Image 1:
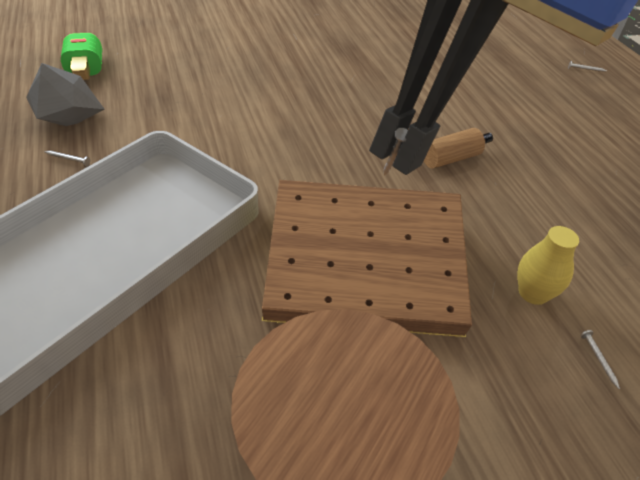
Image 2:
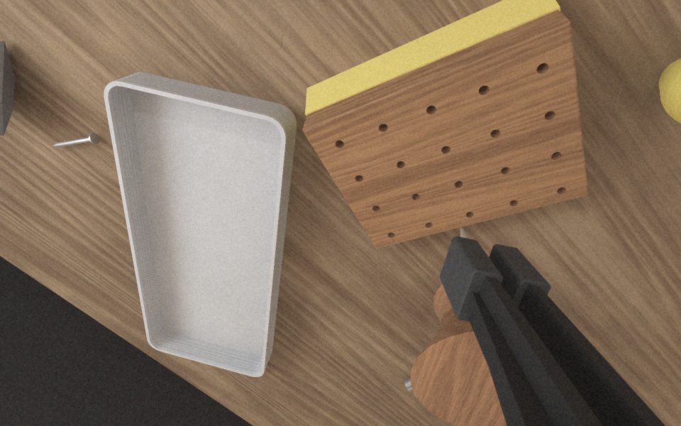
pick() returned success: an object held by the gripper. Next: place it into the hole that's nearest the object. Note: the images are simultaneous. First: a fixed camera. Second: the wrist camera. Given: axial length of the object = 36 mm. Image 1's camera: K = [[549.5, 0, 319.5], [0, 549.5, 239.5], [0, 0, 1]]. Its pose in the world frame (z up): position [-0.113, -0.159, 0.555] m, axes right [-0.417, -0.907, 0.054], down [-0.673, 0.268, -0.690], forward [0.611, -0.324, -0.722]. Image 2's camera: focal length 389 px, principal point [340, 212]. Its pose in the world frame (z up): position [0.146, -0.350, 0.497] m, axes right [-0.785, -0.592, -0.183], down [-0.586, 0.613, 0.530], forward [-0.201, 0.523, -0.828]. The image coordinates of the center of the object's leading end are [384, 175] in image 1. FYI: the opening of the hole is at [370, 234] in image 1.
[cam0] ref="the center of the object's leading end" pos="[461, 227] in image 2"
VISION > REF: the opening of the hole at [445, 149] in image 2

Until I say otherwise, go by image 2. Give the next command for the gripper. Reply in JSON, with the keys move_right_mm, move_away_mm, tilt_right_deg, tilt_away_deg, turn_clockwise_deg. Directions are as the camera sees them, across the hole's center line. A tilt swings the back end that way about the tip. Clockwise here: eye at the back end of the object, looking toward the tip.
{"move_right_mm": -0.4, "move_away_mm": 2.0, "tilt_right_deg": -7, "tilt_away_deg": -5, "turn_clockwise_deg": 0}
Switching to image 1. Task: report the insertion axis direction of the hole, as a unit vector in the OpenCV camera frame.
[-0.04, 0.53, 0.85]
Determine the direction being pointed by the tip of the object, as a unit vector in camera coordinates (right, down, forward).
[-0.14, 0.44, 0.89]
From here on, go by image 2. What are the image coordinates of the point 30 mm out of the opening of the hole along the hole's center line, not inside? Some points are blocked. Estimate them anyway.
[452, 188]
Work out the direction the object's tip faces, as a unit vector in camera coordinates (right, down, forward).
[-0.04, -0.71, 0.70]
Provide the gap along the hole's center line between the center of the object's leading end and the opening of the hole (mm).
56.1 mm
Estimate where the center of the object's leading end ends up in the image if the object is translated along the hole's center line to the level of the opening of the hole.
[446, 146]
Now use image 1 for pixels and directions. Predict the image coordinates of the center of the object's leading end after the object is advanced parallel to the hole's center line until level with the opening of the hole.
[371, 231]
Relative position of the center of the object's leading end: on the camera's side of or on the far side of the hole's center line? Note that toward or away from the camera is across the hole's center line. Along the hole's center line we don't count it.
far side
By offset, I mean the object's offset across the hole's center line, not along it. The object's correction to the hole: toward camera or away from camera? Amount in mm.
Toward camera, 2.1 mm.
